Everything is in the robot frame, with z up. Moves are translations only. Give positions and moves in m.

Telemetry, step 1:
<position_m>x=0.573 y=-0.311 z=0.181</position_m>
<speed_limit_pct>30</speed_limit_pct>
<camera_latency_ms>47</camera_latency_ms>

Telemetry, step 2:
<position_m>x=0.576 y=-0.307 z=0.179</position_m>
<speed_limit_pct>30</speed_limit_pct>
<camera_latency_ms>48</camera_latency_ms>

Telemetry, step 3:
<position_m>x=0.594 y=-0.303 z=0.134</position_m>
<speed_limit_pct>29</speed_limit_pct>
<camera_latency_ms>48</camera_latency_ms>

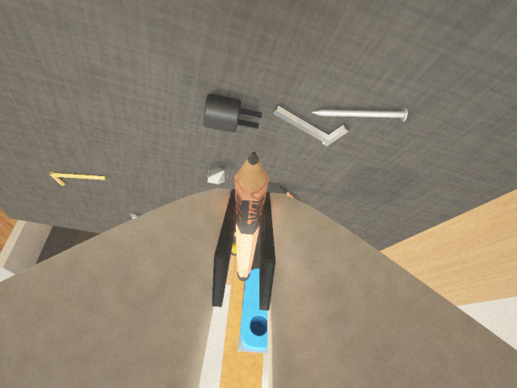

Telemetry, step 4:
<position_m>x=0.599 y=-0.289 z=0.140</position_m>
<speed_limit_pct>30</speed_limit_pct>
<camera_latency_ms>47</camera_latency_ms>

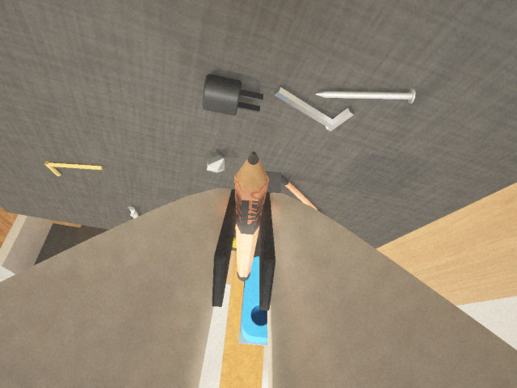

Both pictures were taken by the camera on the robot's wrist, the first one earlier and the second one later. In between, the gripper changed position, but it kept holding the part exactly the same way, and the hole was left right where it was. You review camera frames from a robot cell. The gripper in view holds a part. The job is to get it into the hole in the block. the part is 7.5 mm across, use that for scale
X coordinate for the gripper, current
0.599

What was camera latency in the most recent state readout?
47 ms

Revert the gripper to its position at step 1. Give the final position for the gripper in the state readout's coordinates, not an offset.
x=0.573 y=-0.311 z=0.181
